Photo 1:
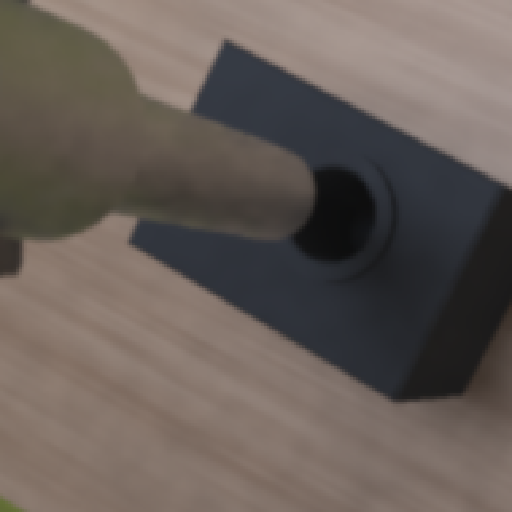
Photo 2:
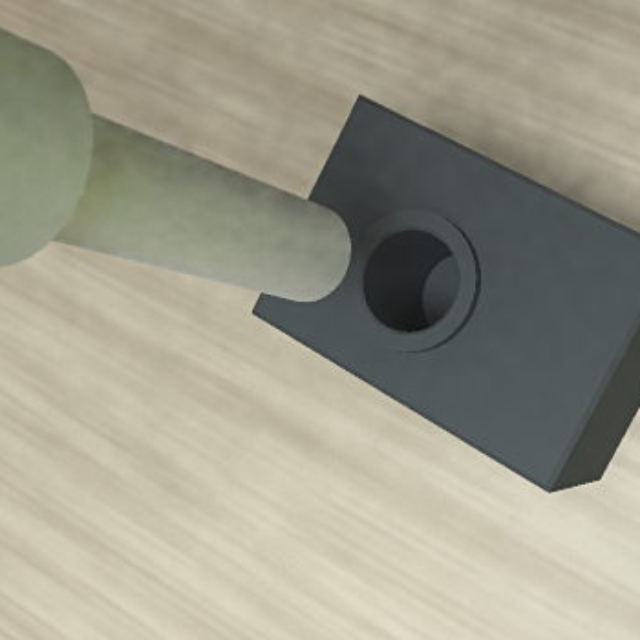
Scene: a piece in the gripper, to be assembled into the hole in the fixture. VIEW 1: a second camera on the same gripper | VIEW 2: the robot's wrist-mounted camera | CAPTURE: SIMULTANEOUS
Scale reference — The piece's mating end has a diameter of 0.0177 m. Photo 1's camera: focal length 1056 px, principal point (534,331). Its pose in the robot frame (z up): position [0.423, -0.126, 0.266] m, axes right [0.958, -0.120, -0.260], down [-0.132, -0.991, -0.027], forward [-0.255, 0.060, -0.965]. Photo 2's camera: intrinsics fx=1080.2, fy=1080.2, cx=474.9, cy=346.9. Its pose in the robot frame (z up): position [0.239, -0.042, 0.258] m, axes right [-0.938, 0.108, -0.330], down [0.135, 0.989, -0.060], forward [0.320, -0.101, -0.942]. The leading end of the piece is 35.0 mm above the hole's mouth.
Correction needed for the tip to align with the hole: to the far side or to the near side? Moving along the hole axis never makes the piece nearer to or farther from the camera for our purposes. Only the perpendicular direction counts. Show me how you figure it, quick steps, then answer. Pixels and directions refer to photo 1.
Photo 1: tip at (270,193), hole at (329,214)
Photo 2: tip at (308,253), hole at (408,280)
Let g be the gap along the axis, d the offset away from photo 1's camera, and s the offset downward in photo 1
s ≈ -0.6 mm
In photo 1 it looks 11.7 mm out along the axis: 0.46 g + 0.89 d = 11.7
In photo 2 it looks 18.6 mm out along the axis: 0.4 g - 0.91 d = 18.6
Solving: g = 35.1 mm, d = -5.0 mm
Answer: Far side

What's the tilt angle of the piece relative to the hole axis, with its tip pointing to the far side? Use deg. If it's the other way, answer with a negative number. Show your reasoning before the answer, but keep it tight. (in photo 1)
If it were straight, the piece would be seen about 30° from end-on
It's seen about 25° from end-on
Its back end leans 30 - 25 = 5° to the near side, so its tip points to the far side
Answer: +5

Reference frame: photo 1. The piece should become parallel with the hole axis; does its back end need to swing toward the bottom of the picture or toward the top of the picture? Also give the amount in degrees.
1° up
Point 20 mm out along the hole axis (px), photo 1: (286,201)
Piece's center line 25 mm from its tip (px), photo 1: (207,176)
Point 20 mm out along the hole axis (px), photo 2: (367,268)
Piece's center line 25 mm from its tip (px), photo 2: (221,225)
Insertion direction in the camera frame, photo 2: [0.33, 0.06, 0.94]
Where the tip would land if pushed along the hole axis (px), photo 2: (387,277)
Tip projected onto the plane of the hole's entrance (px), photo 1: (349,217)

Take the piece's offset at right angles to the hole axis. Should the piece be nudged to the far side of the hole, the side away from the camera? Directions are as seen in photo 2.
No

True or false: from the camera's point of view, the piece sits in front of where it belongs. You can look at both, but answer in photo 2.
False
